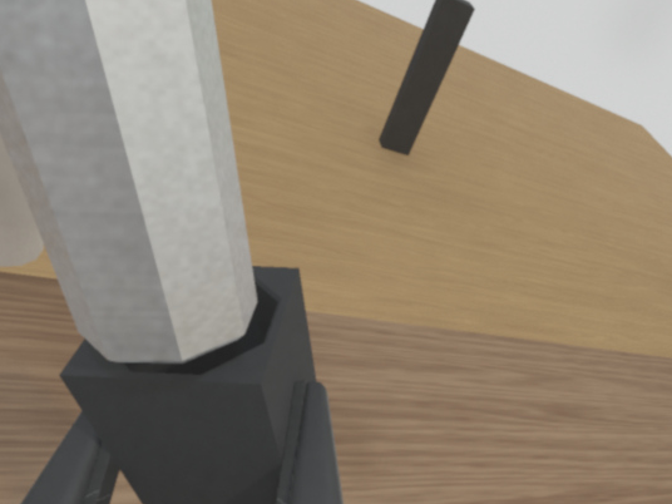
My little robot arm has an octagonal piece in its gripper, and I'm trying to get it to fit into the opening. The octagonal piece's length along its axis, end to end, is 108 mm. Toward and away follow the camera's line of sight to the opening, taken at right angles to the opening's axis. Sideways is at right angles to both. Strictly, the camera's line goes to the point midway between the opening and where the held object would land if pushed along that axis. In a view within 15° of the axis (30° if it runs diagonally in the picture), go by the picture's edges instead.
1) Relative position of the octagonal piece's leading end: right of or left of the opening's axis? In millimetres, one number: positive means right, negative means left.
-3

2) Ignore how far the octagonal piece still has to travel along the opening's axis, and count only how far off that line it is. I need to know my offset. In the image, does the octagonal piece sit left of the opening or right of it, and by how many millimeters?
Left of it, 3 mm

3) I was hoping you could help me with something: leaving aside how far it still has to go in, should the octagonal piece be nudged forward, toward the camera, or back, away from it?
back

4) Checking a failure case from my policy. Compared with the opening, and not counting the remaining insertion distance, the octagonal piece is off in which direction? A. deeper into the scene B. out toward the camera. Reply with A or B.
B

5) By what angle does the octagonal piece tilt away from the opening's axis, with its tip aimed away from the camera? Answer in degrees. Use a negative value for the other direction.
-7

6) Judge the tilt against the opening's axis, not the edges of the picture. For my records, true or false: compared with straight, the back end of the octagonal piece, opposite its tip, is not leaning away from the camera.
False

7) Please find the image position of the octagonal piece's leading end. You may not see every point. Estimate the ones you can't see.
[174, 323]

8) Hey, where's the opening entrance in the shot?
[193, 315]

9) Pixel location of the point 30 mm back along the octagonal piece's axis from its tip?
[111, 84]

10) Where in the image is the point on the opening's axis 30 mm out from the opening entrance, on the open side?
[125, 120]

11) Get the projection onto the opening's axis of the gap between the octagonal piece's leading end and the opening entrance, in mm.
6 mm

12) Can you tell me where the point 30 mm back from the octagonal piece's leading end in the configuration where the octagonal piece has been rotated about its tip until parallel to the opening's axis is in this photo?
[87, 95]

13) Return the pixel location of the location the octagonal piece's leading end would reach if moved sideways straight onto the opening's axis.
[183, 286]

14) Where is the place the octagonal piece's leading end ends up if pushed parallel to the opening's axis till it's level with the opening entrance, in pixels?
[186, 351]
